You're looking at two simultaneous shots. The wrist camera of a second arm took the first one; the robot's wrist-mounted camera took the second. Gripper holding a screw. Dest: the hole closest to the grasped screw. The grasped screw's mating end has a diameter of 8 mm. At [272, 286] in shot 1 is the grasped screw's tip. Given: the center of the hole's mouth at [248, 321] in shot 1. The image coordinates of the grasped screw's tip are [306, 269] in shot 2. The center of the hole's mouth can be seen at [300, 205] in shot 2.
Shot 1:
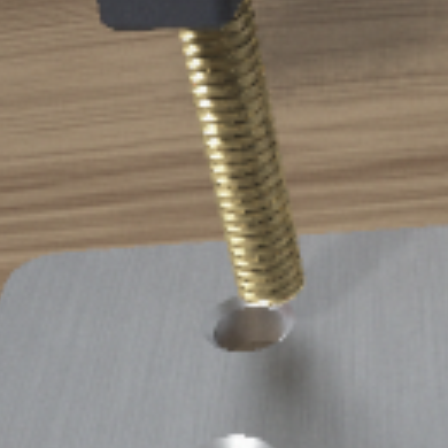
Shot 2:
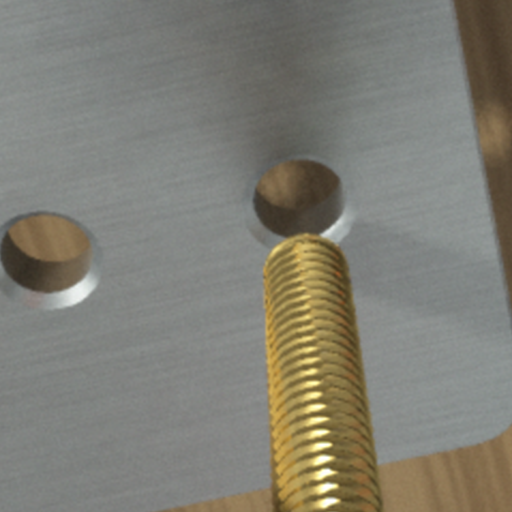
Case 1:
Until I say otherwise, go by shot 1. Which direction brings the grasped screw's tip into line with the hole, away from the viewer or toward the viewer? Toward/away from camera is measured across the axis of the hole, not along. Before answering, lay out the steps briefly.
Shot 1: leading end at [272, 286], hole at [248, 321]
Shot 2: leading end at [306, 269], hole at [300, 205]
Let g be the gap along the axis, d the offset away from shot 1's camera, and s the offset to the right in shot 1
s ≈ 3.4 mm
In shot 1 it looks 3.4 mm out along the axis: 0.79 g + 0.61 d - 0.01 s = 3.4
In shot 2 it looks 0.0 mm across the axis (right is positive): 0.95 d + 0.32 s = 0.0
Solving: g = 5.2 mm, d = -1.1 mm
Answer: Away

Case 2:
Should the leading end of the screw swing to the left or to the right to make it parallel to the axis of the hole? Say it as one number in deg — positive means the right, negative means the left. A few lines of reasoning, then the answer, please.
Leading end at [272, 286]
30 mm back along its center line: [221, 47]
If it were straight, that would be at [233, 47]
The difference has a component of 11.6 px to the left
At about 10.0 px/mm, that's 11.6 / 10.0 = 1.2 mm
Its back end leans asin(1.2 / 30) = 2° that way, so its leading end points to the right
Answer: -2

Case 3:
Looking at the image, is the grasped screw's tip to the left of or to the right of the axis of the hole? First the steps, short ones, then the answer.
Leading end at [272, 286], hole at [248, 321]
Gap along the axis ≈ 5.2 mm
Pushed straight in, it lands at [278, 322]
Its miss has a component of 29.0 px to the right
Scale that way ≈ 8.58 px/mm
Offset = 29.0 / 8.58 = 3.4 mm
Answer: Right

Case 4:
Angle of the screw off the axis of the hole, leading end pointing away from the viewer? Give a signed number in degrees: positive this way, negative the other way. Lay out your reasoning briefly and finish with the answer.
If it were straight, the screw would be seen about 54° from end-on
It's seen about 55° from end-on
Its back end leans 55 - 54 = 1° away from the viewer, so its leading end points toward the viewer
Answer: -1
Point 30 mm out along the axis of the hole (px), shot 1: [206, 93]
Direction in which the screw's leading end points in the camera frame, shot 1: [0.11, 0.81, 0.58]
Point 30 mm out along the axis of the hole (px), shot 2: [319, 415]
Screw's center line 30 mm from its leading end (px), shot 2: [326, 487]
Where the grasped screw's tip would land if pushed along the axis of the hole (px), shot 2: [303, 238]

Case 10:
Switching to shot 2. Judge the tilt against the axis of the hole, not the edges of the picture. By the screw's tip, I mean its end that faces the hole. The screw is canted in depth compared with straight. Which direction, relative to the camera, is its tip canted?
Away from the camera

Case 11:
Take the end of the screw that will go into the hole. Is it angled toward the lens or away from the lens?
Away from the lens
